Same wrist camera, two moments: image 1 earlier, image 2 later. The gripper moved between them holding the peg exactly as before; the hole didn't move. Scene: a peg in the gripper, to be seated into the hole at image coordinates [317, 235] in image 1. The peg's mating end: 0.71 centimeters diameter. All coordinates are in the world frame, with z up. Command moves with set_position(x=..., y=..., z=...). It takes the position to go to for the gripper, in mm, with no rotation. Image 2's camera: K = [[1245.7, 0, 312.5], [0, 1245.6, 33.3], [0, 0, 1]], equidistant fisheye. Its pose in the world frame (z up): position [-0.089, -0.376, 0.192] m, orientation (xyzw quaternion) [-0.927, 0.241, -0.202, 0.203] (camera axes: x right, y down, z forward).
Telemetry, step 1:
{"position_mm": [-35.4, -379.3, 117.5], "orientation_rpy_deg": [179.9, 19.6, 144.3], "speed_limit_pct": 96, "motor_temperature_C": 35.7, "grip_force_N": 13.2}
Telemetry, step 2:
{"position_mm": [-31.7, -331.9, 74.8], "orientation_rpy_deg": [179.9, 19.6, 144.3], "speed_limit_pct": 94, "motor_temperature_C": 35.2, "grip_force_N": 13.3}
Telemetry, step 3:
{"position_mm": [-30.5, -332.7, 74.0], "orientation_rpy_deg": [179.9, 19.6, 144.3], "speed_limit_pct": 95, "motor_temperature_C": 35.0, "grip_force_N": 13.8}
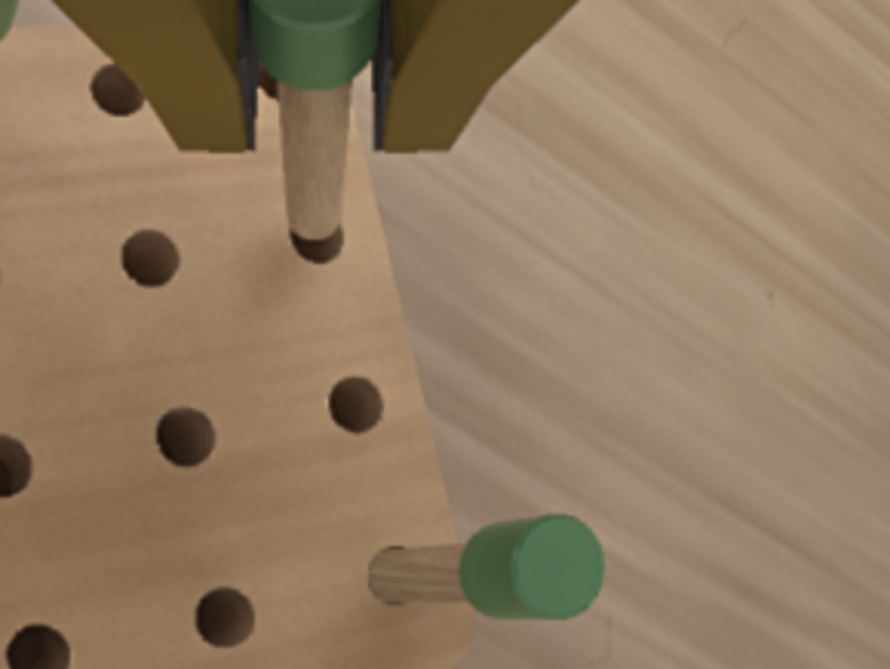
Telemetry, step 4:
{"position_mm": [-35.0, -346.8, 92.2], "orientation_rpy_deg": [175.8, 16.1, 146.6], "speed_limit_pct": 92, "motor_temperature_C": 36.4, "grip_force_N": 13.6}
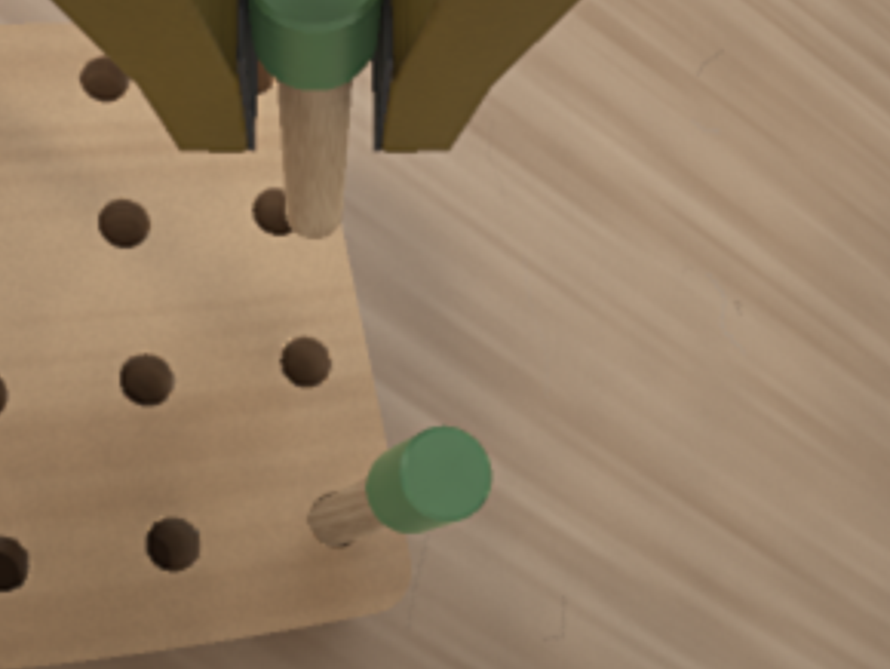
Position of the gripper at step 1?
[-35.4, -379.3, 117.5]
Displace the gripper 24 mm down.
set_position(x=-35.0, y=-346.8, z=68.2)
